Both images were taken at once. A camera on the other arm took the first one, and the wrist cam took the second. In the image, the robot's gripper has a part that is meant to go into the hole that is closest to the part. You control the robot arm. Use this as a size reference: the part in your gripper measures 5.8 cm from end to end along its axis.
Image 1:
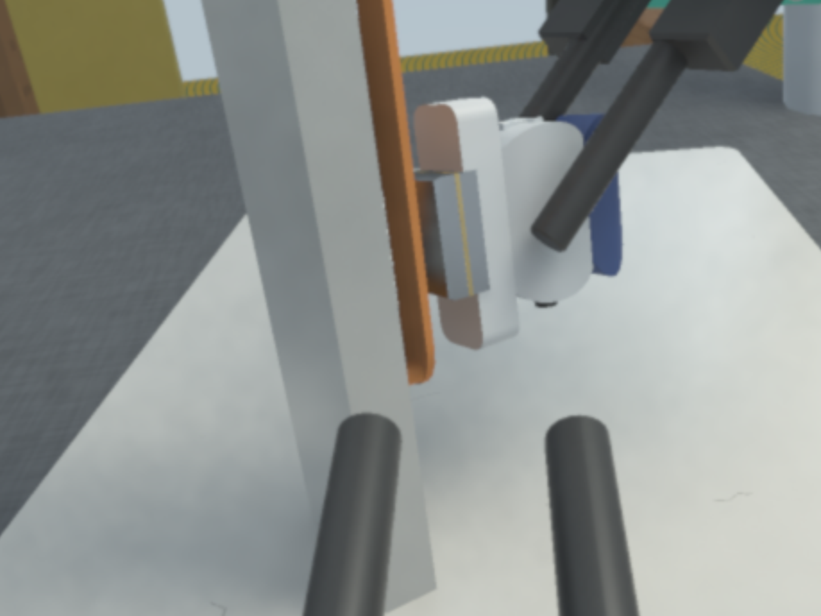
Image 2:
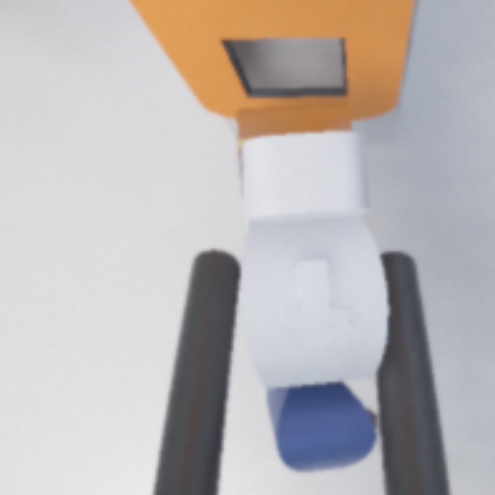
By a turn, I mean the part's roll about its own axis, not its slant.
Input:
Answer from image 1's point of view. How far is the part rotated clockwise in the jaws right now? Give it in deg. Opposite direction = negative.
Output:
-5
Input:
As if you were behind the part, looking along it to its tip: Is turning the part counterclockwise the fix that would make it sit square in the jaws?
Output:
yes
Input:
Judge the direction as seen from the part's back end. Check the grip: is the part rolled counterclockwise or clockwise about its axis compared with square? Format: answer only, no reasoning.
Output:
clockwise
